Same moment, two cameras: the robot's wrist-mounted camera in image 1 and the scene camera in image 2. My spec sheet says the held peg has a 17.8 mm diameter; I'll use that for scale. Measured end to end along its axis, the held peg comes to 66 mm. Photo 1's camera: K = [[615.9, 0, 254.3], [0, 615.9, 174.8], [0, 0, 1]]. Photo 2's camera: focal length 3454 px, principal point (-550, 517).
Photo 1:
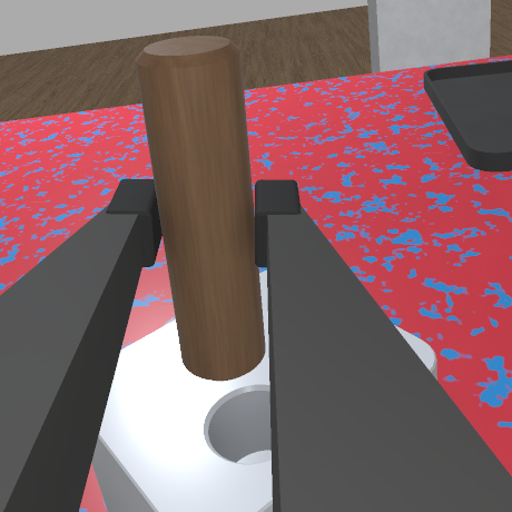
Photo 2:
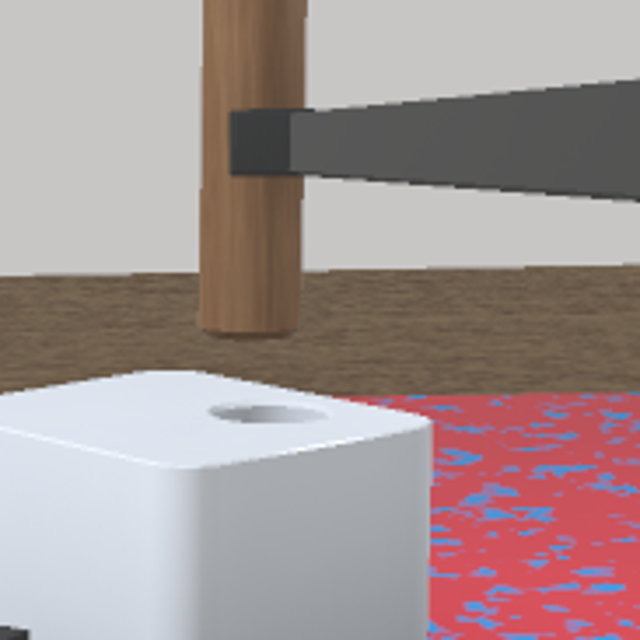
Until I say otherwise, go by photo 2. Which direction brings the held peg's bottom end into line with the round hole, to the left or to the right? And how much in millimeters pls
right, 3.9 mm
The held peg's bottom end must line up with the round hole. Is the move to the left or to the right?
right
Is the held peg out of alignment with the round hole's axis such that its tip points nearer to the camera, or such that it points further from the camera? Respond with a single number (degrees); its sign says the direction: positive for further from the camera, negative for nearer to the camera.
-3
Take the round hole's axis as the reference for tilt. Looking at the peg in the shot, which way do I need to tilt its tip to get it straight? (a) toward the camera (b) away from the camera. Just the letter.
b
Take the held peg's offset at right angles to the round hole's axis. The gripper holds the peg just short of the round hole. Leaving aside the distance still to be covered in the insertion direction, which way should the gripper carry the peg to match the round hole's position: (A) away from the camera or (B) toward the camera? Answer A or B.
A
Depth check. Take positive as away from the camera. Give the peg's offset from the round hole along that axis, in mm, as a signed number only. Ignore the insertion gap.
-4.8
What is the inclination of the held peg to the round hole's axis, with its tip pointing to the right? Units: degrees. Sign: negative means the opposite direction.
0
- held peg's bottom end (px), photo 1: (224, 356)
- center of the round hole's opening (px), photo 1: (254, 421)
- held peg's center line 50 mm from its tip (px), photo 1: (197, 136)
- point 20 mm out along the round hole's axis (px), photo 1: (240, 347)
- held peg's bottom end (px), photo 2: (249, 335)
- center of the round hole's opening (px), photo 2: (270, 411)
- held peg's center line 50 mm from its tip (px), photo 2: (254, 51)
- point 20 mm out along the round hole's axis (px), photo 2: (272, 301)
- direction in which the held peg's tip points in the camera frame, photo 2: [0.02, 0.99, 0.16]
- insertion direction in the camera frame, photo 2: [0.04, 0.97, 0.22]
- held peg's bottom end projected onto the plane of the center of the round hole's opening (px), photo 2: (248, 416)
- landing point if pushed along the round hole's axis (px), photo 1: (234, 408)
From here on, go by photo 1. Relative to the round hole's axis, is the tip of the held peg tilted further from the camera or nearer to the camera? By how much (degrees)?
further, 1°
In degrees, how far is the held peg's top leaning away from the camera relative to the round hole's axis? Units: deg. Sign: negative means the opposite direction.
-1
